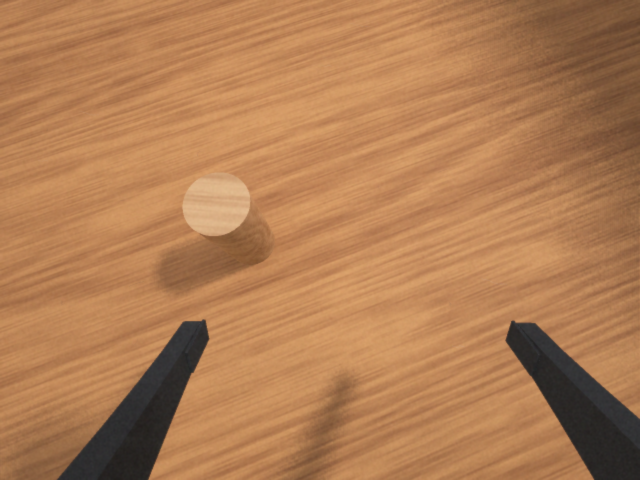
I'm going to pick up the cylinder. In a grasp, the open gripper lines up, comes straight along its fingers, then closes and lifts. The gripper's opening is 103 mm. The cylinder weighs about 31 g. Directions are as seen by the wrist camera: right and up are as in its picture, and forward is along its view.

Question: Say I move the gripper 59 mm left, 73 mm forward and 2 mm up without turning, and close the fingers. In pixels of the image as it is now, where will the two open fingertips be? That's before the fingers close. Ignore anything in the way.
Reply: [150, 289] and [329, 289]

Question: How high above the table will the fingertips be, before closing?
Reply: 21 mm

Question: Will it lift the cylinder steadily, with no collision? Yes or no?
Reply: No

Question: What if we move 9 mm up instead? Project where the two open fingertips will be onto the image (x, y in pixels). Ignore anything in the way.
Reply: [207, 303] and [507, 304]

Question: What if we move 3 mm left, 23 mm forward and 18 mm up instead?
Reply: [220, 269] and [468, 270]

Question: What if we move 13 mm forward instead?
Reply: [219, 319] and [488, 321]
